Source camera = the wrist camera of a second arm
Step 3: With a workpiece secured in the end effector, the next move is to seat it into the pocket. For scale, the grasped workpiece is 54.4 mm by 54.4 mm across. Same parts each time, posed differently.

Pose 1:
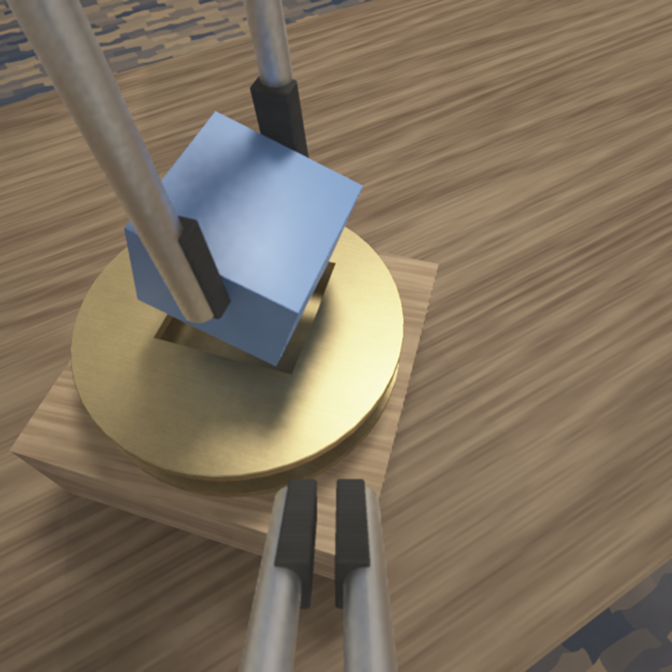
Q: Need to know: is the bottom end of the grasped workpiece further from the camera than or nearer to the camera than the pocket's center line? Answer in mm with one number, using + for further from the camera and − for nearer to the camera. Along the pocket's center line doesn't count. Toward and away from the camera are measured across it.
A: -0.5

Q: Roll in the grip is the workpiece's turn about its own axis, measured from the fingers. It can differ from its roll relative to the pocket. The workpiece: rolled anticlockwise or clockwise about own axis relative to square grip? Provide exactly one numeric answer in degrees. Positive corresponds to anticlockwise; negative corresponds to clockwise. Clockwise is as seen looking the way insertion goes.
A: 0

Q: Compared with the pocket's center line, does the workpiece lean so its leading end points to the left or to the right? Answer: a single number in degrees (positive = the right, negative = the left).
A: -11

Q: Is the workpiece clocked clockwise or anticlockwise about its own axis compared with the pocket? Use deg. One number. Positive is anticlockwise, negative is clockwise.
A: -4

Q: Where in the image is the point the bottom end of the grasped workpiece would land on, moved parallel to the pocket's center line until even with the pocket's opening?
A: x=247, y=300

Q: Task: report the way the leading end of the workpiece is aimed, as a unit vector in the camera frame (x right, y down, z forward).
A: [-0.25, 0.40, 0.88]

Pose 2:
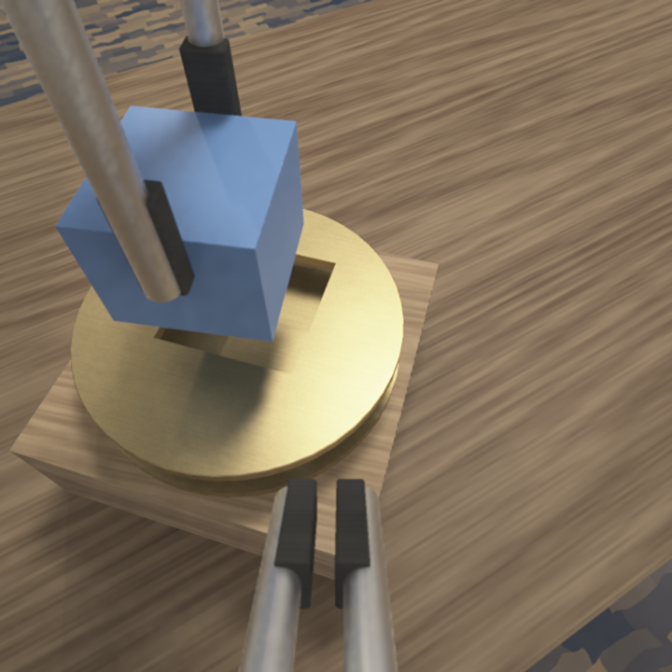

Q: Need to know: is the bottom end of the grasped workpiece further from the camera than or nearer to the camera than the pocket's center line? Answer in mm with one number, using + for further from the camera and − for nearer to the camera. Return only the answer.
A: -4.0

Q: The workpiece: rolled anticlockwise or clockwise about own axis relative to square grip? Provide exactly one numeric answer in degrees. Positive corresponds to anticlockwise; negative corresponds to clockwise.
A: -1

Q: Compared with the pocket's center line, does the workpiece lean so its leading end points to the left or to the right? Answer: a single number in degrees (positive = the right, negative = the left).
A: 0

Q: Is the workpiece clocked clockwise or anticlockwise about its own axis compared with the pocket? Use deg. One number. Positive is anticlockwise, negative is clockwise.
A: 8

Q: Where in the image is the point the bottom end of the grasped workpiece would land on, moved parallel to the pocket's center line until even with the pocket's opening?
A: x=227, y=311

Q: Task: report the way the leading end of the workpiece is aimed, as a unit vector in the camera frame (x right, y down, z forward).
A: [0.00, 0.55, 0.83]

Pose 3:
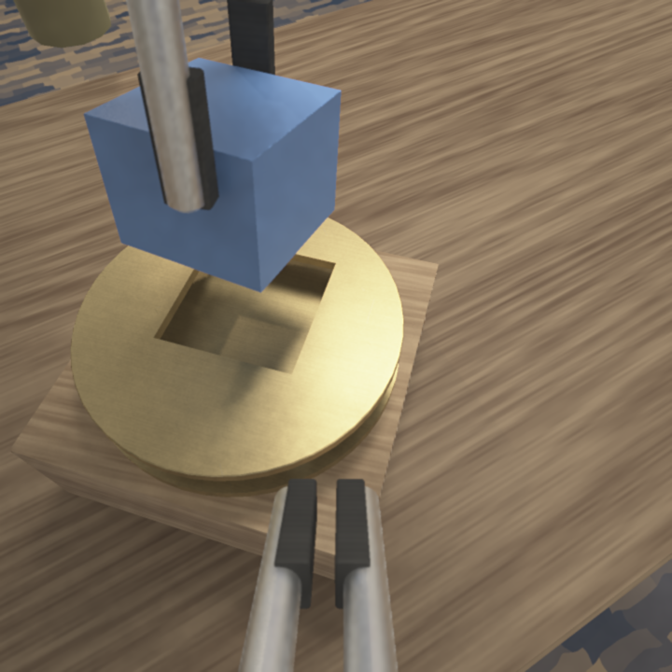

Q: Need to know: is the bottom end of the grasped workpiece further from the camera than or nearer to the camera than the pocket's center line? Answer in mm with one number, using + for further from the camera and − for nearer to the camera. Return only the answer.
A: 6.6

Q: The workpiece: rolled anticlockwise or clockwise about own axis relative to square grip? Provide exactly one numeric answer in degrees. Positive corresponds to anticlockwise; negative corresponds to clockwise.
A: -16

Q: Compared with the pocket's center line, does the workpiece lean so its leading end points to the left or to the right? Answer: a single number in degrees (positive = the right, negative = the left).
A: -6

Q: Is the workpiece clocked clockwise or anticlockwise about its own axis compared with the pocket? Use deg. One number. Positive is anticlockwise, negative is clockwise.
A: -8

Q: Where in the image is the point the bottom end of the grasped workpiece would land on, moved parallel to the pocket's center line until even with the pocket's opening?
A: x=247, y=286

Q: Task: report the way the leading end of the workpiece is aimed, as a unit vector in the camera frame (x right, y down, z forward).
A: [-0.05, 0.70, 0.71]

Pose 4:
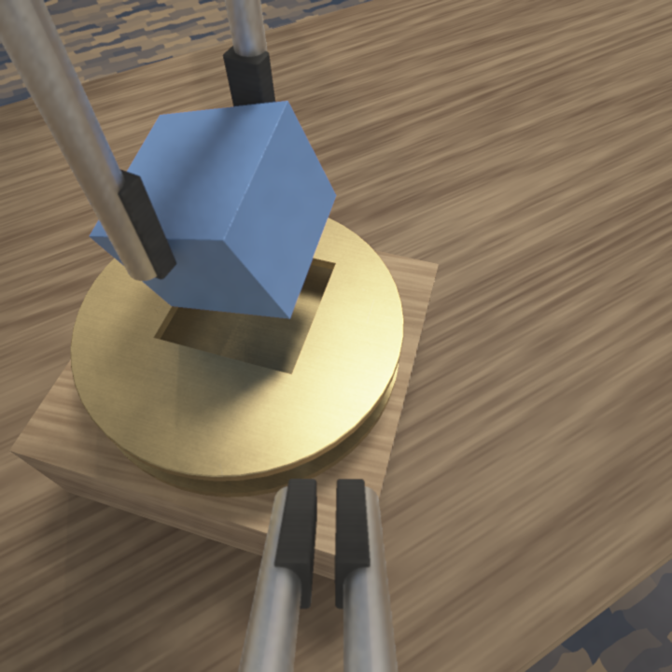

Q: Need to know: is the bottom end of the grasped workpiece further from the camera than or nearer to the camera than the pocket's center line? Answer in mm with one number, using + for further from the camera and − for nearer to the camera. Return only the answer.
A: 7.5

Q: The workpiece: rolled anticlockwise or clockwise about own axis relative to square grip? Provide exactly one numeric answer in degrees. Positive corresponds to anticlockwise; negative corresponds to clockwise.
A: 6

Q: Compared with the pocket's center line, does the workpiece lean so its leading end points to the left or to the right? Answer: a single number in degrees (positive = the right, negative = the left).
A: 21

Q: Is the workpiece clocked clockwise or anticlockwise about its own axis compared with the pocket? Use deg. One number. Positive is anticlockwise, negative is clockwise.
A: -2

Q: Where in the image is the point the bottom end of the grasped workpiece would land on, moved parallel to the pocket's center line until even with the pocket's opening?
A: x=259, y=282

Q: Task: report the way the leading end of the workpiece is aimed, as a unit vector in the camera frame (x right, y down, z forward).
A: [0.35, 0.47, 0.81]

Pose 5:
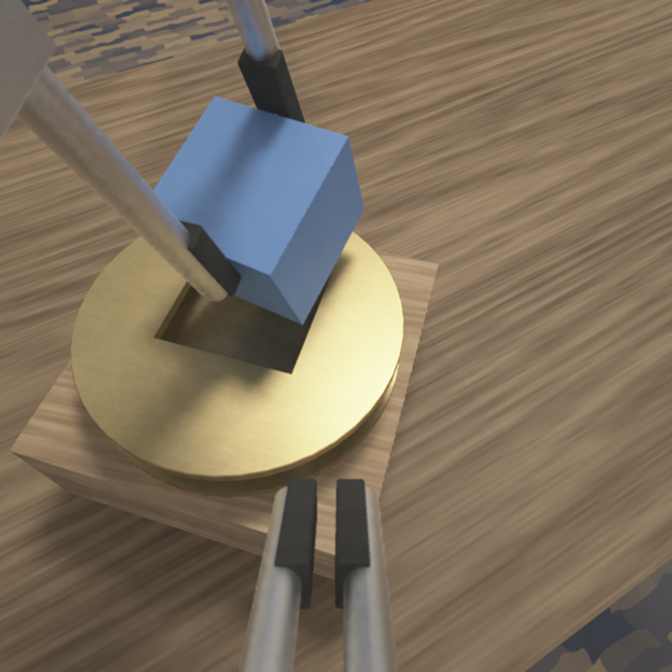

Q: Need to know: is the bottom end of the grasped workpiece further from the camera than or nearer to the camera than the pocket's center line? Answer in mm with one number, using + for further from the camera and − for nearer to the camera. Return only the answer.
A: 17.4

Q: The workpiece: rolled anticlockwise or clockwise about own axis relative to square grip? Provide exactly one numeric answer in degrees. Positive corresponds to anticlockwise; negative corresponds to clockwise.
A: -8

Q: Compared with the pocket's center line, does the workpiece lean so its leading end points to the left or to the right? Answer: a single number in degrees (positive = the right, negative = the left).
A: 13

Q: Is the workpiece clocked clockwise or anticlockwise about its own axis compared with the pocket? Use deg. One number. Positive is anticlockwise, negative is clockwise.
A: -12

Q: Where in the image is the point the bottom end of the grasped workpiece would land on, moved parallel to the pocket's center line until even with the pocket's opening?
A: x=279, y=261

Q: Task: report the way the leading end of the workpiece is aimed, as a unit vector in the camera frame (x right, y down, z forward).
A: [0.17, 0.32, 0.93]

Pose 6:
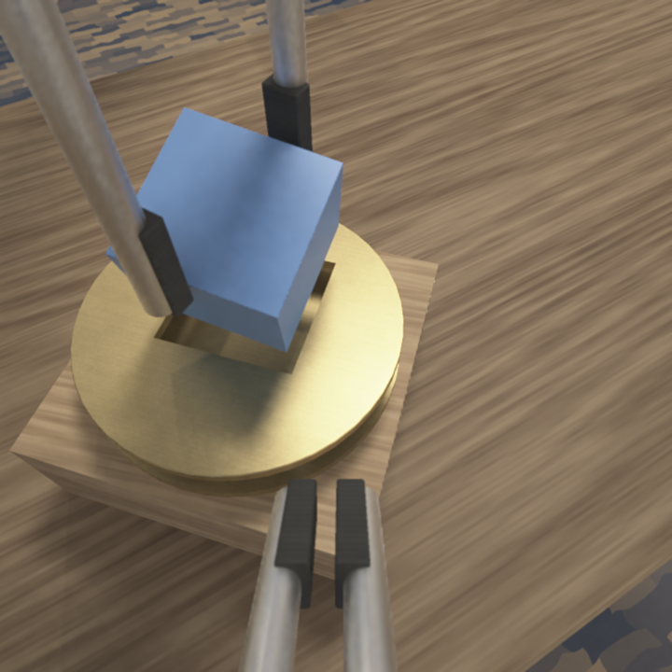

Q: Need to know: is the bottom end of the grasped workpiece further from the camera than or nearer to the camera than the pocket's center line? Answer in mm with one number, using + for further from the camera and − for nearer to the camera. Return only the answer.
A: 3.6

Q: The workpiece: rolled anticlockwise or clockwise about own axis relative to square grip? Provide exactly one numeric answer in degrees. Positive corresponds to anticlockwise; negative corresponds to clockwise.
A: 12

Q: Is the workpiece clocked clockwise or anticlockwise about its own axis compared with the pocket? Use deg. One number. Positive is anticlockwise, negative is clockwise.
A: -4

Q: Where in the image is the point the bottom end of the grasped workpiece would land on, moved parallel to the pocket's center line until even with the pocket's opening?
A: x=253, y=290

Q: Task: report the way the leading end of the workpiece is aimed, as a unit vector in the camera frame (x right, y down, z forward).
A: [-0.03, 0.25, 0.97]

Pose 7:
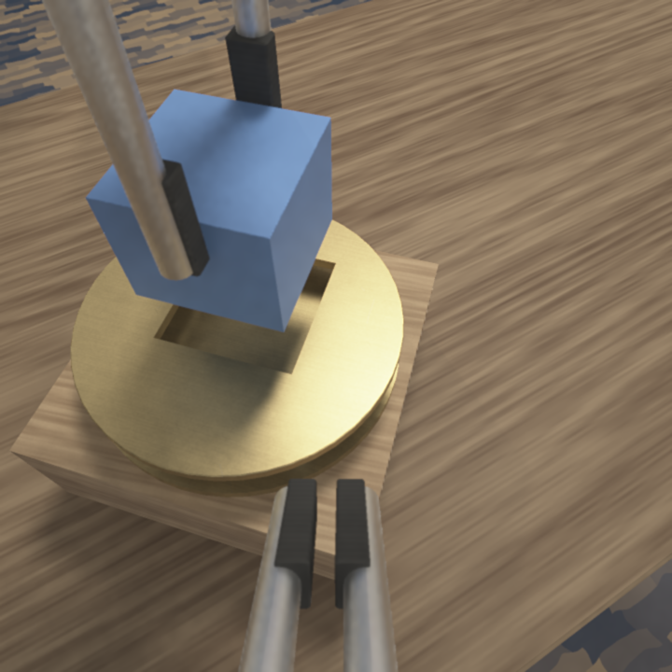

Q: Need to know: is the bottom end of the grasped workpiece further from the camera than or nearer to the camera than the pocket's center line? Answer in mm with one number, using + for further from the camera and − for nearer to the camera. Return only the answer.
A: 0.0

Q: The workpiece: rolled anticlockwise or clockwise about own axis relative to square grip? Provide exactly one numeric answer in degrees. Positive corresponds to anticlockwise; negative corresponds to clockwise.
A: 0

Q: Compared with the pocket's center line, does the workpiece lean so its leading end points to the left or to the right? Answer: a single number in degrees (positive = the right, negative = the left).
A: 0

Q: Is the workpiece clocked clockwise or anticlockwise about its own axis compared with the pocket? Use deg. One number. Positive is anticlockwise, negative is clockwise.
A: 0

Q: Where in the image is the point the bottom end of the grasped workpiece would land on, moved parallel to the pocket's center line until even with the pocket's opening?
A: x=249, y=298

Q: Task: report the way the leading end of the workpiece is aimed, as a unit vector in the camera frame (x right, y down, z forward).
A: [0.00, 0.55, 0.83]

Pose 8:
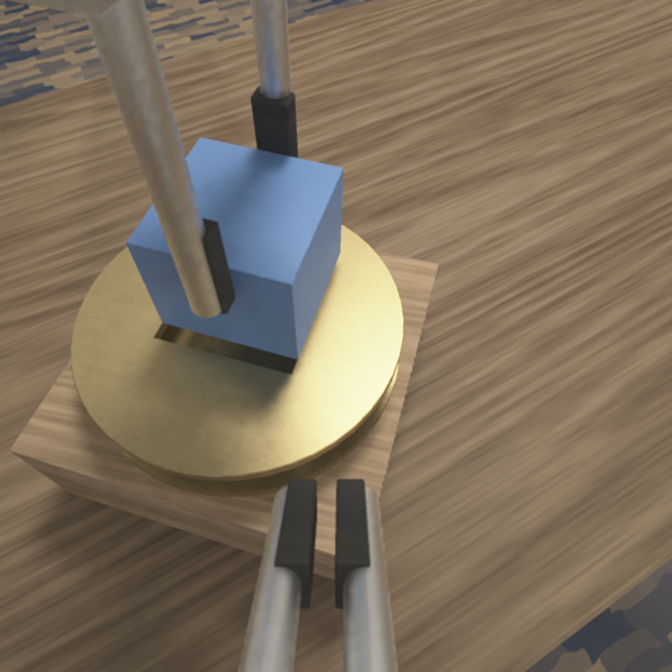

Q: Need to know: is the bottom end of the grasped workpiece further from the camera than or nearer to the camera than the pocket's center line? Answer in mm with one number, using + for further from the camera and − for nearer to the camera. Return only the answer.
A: 0.9

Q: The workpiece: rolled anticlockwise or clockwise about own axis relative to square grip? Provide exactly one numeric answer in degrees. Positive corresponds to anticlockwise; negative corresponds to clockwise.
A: 0

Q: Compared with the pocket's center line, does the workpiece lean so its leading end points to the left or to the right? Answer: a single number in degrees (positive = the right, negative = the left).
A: -1

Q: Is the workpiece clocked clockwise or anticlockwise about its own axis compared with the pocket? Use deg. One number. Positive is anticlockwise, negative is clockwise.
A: 0

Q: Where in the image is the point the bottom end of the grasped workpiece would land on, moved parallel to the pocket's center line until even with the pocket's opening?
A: x=257, y=295

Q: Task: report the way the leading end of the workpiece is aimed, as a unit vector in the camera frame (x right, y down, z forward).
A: [-0.02, 0.55, 0.84]
